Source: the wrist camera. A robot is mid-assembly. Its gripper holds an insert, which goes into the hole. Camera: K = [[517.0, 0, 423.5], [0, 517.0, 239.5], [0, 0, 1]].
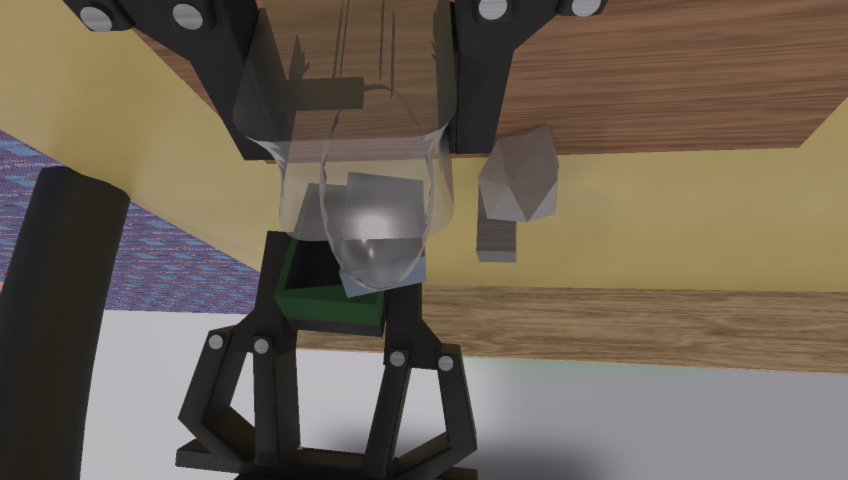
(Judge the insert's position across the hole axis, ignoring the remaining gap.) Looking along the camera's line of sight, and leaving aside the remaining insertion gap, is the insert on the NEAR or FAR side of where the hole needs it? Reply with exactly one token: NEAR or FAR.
NEAR

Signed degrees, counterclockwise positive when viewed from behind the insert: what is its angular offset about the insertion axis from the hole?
+7.0

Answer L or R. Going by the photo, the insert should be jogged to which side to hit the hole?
L
